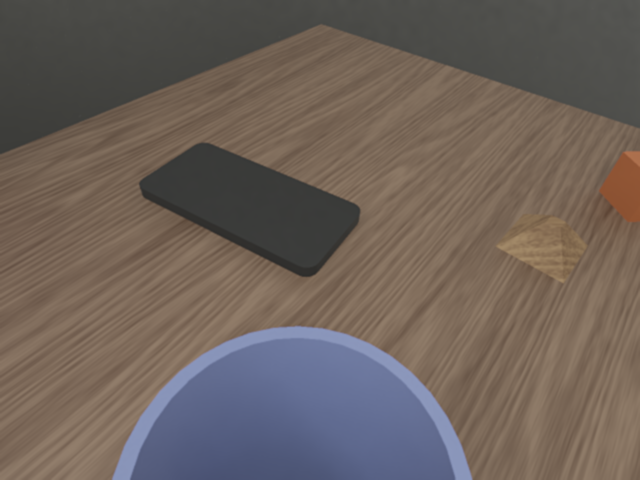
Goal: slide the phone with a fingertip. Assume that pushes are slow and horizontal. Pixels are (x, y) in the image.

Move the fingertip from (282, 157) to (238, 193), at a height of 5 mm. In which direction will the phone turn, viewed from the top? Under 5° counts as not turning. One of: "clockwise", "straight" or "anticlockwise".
anticlockwise
